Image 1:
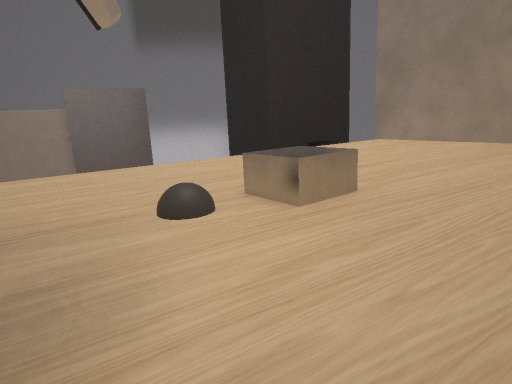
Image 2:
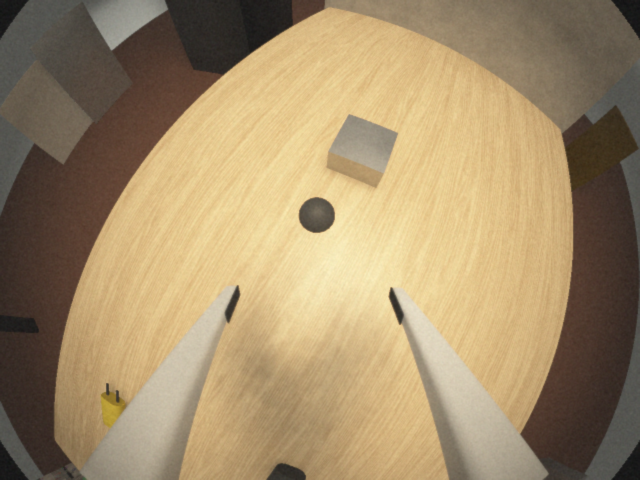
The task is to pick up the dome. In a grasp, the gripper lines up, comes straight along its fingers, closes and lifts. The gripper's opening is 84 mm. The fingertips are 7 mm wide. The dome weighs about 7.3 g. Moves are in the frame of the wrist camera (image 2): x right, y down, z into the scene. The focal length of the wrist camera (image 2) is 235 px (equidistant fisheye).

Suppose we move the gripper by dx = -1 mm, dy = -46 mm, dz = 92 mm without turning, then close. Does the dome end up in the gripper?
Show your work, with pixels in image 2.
Open fingertips: (270, 221) and (360, 222)
Their height above the table: 10 mm
Way in: clear.
The fingers overlap it by 4 mm from their tips.
They meet a corner or a slope.
That's too steep for friction to hold.
Answer: No

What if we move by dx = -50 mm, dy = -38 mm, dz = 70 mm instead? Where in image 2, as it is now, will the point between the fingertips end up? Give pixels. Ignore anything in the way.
(258, 228)

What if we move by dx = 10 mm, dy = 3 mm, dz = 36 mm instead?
(330, 285)

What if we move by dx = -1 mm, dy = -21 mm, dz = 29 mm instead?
(313, 252)

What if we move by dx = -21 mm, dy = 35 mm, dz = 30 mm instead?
(285, 329)
